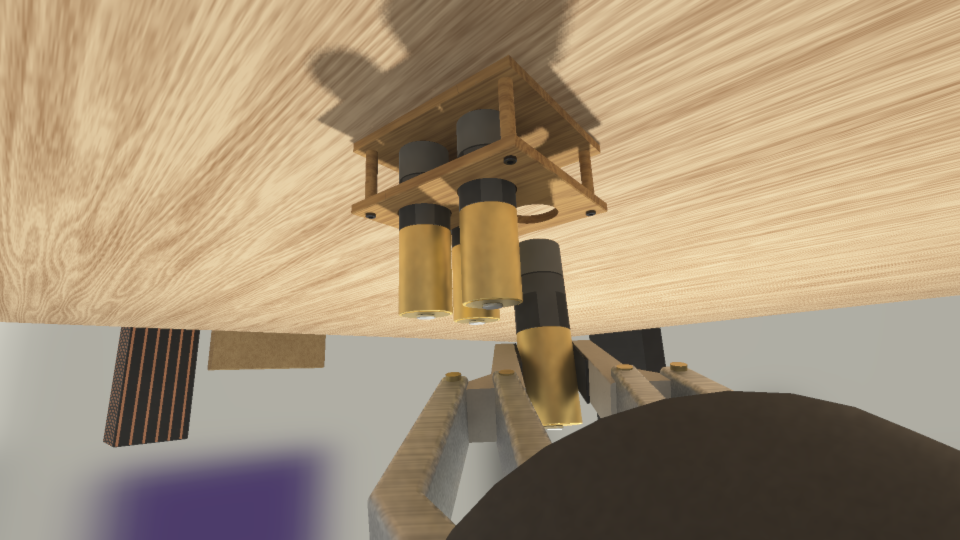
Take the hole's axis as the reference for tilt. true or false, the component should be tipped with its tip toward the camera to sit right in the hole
true
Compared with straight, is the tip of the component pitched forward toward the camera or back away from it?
The tip is pitched back away from the camera.
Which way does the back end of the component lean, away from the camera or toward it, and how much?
Toward the camera, 8 degrees.
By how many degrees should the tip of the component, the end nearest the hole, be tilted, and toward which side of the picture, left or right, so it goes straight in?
2° to the right
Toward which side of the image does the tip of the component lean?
Left
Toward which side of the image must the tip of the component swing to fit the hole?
Right
